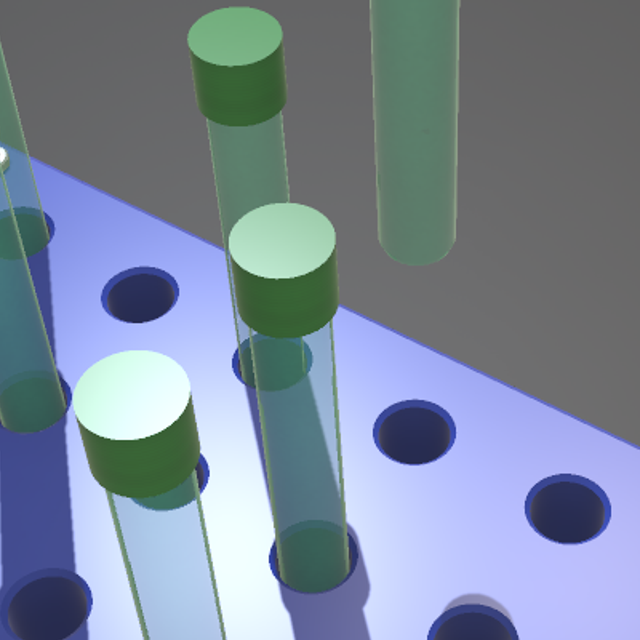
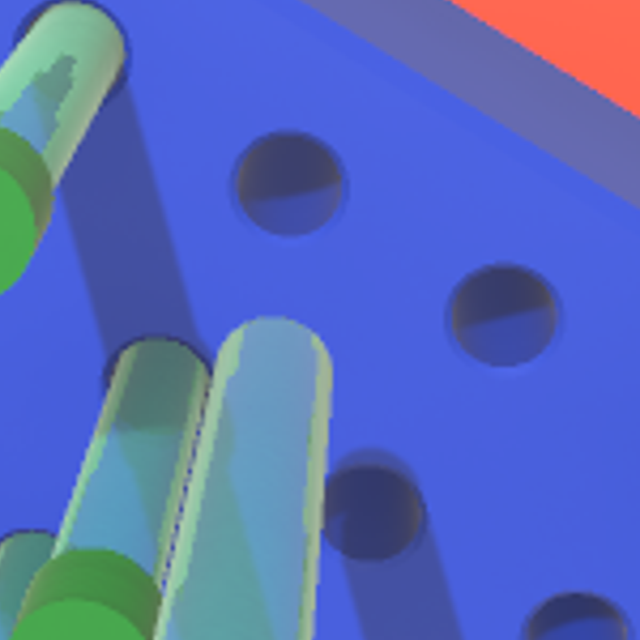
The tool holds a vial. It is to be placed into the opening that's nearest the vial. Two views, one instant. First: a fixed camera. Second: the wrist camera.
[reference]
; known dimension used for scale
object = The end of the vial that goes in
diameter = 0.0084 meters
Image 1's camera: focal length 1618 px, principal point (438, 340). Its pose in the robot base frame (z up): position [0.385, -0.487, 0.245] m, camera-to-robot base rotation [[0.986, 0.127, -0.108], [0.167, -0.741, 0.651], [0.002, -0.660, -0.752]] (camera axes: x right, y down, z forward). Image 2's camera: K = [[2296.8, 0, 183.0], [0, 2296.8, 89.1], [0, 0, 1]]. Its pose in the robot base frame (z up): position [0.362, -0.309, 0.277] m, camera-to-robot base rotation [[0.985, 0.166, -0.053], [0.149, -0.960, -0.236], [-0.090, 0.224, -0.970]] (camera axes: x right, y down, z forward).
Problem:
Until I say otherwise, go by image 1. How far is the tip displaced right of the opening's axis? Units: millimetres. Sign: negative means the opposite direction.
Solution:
0.6

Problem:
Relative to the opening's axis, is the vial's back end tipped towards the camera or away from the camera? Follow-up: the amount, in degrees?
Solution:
0°

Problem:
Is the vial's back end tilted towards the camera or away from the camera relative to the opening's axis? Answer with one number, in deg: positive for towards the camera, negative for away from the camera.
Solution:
0

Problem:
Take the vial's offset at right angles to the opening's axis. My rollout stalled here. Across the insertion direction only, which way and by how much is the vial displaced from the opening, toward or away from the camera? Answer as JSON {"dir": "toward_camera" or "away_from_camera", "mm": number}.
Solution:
{"dir": "toward_camera", "mm": 3.1}

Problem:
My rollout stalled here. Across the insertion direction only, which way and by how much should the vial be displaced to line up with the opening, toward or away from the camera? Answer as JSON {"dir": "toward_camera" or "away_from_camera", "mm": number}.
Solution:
{"dir": "away_from_camera", "mm": 3.1}
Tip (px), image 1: (417, 240)
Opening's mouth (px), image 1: (414, 431)
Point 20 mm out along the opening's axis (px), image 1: (413, 326)
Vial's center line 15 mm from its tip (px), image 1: (416, 135)
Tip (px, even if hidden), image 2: (274, 368)
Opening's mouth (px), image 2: (289, 188)
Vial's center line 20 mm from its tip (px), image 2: (258, 476)
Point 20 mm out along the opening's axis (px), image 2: (277, 256)
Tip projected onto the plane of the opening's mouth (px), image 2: (296, 222)
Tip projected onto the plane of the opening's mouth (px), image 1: (419, 451)

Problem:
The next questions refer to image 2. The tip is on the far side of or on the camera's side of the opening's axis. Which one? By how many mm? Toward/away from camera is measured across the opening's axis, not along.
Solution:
2.9 mm to the far side

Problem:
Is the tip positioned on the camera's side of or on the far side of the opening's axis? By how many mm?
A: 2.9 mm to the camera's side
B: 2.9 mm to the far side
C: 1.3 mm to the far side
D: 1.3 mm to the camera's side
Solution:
B
